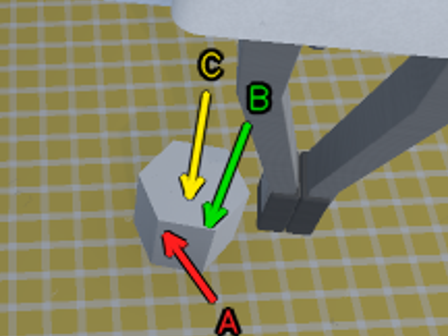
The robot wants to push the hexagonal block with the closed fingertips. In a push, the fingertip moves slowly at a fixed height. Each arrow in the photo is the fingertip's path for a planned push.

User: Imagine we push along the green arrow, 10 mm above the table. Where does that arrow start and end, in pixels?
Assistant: From (247, 125) to (209, 223)

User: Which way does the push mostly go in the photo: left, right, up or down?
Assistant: down

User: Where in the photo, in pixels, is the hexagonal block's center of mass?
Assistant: (188, 208)

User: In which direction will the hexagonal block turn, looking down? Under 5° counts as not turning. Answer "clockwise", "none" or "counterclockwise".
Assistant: clockwise
